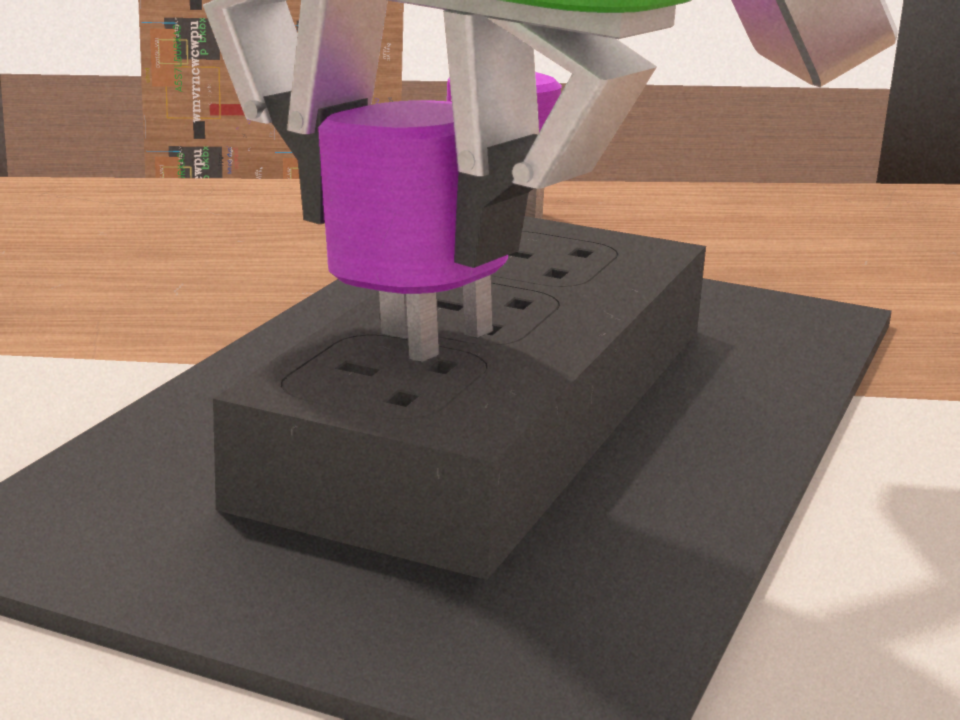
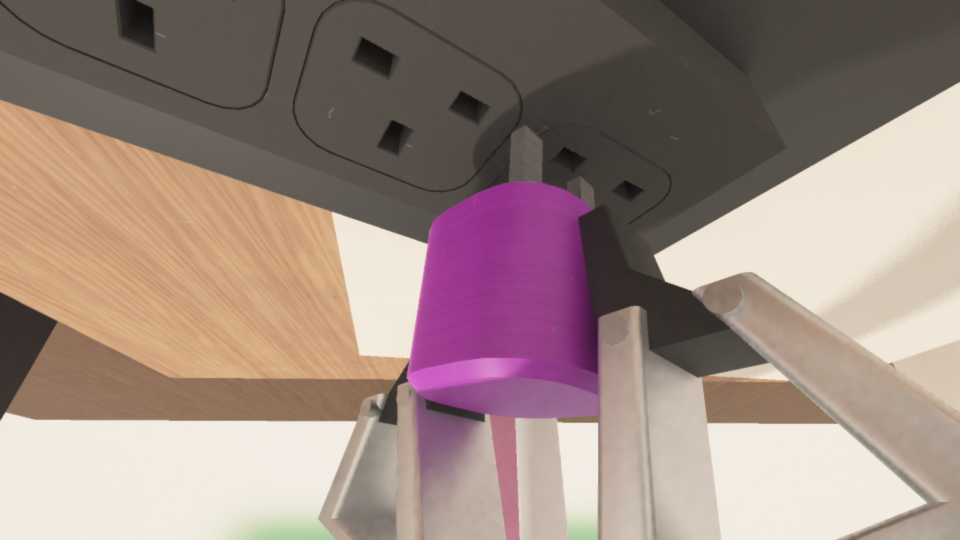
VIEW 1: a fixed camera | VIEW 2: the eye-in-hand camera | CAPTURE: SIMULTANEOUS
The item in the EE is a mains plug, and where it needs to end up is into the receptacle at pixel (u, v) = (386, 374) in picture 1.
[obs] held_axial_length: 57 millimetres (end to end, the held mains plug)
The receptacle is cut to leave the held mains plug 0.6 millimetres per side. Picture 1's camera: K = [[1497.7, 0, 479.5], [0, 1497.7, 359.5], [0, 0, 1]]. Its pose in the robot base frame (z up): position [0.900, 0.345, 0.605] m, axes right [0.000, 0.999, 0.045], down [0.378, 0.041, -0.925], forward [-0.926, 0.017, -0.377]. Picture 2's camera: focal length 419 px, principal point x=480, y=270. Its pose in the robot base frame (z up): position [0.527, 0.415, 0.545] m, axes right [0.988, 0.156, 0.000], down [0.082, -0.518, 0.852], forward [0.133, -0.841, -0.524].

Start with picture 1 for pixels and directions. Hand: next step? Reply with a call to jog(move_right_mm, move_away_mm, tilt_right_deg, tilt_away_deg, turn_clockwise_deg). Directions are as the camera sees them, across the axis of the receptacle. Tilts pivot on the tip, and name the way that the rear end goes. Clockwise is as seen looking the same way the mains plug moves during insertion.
jog(-8.5, -16.4, 4, -4, -14)
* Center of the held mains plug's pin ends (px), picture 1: x=421, y=340
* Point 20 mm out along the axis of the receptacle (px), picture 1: x=388, y=295
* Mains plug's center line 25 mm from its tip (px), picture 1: x=417, y=243
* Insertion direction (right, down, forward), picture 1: [-0.04, 0.93, 0.38]
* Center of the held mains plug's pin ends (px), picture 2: x=525, y=177
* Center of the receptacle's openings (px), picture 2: x=574, y=196
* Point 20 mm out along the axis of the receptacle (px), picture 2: x=584, y=255
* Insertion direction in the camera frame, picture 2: [0.00, -0.85, 0.52]
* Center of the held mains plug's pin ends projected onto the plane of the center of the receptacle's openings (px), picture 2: x=524, y=170
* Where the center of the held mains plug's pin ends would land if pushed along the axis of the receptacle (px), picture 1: x=421, y=349

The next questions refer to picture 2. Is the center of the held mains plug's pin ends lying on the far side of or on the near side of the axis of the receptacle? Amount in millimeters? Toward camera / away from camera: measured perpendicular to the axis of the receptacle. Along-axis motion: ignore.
13.5 mm to the near side

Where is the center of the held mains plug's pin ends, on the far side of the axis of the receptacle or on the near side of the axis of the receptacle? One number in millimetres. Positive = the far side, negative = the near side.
-13.5
